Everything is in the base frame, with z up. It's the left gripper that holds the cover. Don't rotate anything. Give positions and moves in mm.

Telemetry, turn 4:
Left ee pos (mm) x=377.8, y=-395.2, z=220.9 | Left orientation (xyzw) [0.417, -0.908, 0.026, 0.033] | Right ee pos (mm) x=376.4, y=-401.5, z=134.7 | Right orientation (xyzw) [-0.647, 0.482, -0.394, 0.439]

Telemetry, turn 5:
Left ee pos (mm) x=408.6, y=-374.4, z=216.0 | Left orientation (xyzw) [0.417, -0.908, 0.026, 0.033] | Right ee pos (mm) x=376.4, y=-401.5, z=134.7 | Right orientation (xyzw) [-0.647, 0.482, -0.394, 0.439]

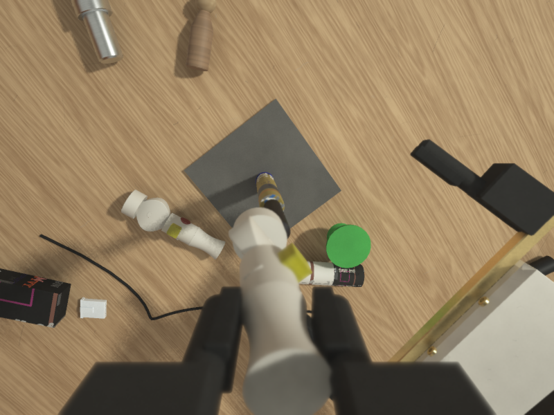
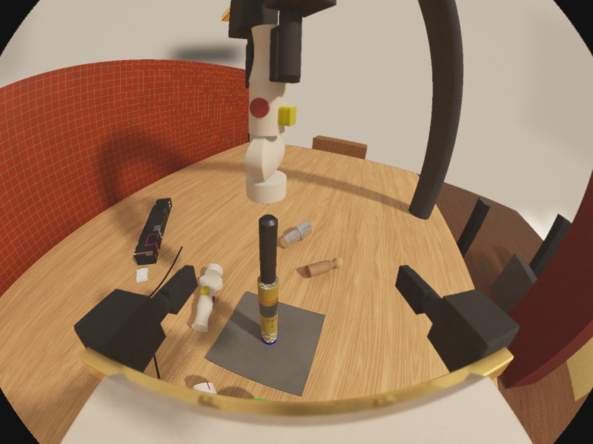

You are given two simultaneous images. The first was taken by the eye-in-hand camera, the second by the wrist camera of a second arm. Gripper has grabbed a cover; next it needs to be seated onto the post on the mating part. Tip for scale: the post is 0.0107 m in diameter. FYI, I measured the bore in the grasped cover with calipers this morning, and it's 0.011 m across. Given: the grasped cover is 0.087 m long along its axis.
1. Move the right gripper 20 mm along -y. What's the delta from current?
x=0.0, y=-20.0, z=0.0
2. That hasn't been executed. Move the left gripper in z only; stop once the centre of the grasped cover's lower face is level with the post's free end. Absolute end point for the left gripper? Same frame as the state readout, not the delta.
x=408.6, y=-374.4, z=207.2
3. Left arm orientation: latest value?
[0.417, -0.908, 0.026, 0.033]
